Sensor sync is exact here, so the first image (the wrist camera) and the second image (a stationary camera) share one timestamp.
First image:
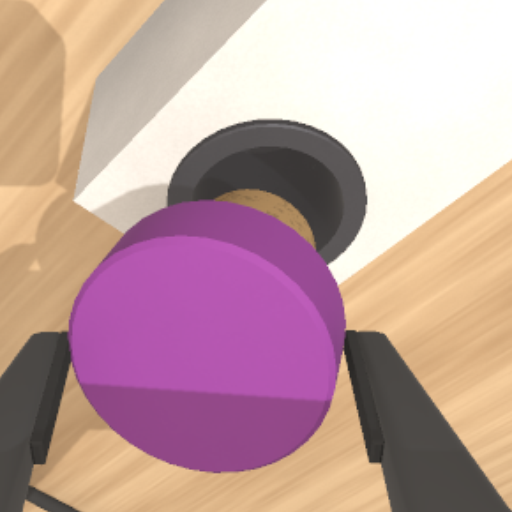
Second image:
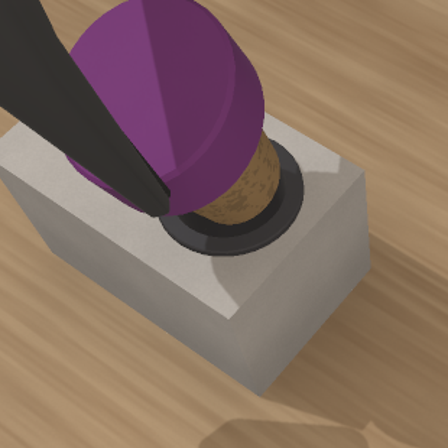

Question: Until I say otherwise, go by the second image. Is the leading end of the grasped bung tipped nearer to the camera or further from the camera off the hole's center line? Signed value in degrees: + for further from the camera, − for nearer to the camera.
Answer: 10

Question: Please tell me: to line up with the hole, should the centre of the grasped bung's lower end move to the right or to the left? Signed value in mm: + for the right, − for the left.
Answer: -2.6

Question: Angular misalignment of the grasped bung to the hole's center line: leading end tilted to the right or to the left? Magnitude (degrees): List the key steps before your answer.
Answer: Leading end at x=234, y=177
30 mm back along its center line: x=176, y=123
If it were straight, that would be at x=209, y=90
The difference has a component of 41.1 px to the left
At about 4.35 px/mm, that's 41.1 / 4.35 = 9.4 mm
Its back end leans asin(9.4 / 30) = 18° that way, so its leading end points to the right
=> right, 18°

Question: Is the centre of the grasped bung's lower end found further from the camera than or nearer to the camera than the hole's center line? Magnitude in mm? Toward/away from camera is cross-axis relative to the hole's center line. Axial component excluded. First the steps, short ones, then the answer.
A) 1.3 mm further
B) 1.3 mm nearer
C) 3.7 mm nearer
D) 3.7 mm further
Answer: The second image: leading end at x=234, y=177, hole at x=228, y=189
The first image: leading end at x=252, y=250, hole at x=266, y=211
Let g be the gap along the axis, d the offset away from the second image's camera, and s the offset to the right in the second image
s ≈ 2.6 mm
In the second image it looks 2.5 mm out along the axis: 0.65 g + 0.76 d - 0.01 s = 2.5
In the first image it looks -3.4 mm across the axis (right is positive): 0.99 d + 0.11 s = -3.4
Solving: g = 8.2 mm, d = -3.7 mm
=> C
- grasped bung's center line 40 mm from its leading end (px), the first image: x=205, y=349
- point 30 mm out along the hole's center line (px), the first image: x=273, y=314
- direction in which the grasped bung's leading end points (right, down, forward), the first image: [0.22, -0.50, 0.84]
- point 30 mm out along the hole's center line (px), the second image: x=203, y=108
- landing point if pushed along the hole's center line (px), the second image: x=240, y=197
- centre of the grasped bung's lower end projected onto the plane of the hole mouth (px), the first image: x=251, y=224

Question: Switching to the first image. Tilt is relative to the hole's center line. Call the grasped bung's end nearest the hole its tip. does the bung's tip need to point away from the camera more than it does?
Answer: no

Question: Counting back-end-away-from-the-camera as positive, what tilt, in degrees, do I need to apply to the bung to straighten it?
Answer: 17 degrees

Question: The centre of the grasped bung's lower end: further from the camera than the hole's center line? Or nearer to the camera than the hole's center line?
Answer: further
